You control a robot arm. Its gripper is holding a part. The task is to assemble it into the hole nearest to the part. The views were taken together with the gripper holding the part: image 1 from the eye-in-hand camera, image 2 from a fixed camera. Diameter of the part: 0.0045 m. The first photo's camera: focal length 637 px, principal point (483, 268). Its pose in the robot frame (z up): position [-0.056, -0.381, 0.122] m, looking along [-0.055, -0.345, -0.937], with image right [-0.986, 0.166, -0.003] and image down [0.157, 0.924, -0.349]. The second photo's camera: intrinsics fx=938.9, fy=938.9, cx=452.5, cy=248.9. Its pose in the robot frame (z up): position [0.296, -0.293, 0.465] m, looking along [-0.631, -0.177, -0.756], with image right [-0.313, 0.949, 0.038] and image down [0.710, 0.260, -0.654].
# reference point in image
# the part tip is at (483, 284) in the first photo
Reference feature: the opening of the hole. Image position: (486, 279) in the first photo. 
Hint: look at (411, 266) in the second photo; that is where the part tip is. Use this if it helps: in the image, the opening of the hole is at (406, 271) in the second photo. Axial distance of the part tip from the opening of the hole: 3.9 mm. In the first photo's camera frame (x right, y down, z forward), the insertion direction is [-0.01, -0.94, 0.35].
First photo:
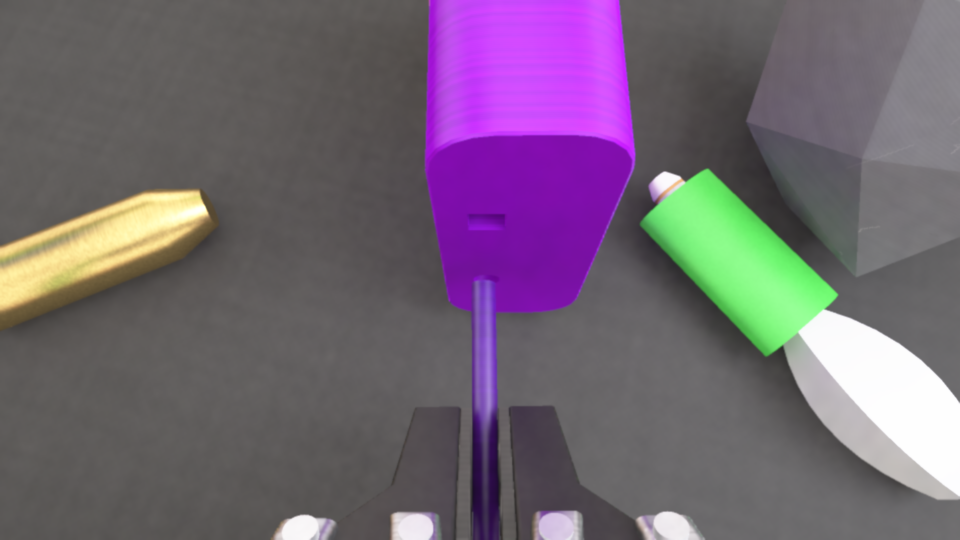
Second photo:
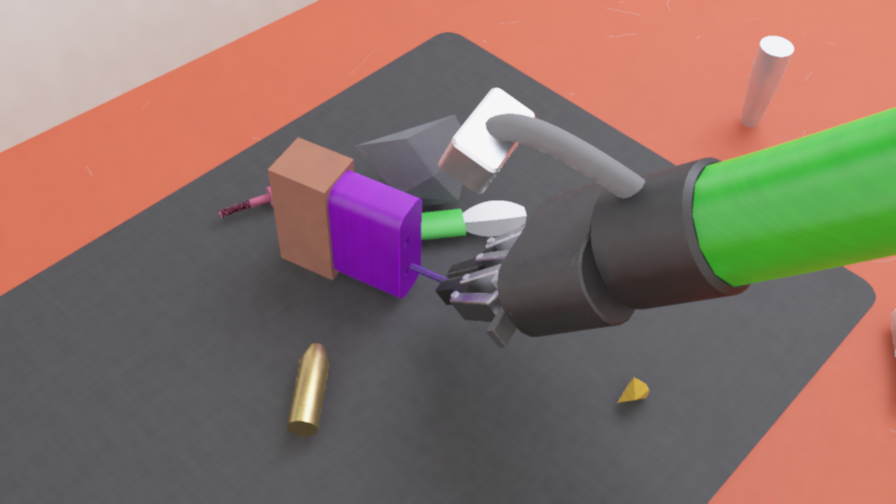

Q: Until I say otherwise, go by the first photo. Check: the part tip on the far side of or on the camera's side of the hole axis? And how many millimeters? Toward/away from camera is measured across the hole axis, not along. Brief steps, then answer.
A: The first photo: tip at (483, 284), hole at (486, 279)
The second photo: tip at (411, 266), hole at (406, 271)
Let g be the gap along the axis, d the offset away from the first photo's camera, and s the offset to the right in the first photo
s ≈ -0.6 mm
In the first photo it looks 0.9 mm out along the axis: 0.94 g + 0.33 d = 0.9
In the second photo it looks -4.4 mm across the axis (down is positive): 0.58 d - 0.81 s = -4.4
Solving: g = 3.9 mm, d = -8.4 mm
=> camera's side, 8.4 mm

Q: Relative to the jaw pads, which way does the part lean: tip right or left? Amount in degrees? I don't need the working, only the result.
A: 0°

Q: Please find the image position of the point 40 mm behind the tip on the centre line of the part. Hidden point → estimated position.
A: (485, 510)

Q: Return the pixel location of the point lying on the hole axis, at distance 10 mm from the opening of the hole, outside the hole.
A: (487, 326)

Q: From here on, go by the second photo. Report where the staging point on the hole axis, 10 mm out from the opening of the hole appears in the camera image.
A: (420, 277)

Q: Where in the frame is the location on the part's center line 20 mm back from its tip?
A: (439, 278)

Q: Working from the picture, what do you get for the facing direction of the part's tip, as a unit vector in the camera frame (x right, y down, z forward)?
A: [-0.89, -0.37, 0.27]

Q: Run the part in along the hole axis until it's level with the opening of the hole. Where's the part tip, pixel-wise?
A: (405, 264)

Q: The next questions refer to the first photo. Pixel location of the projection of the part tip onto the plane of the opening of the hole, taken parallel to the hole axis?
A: (483, 264)
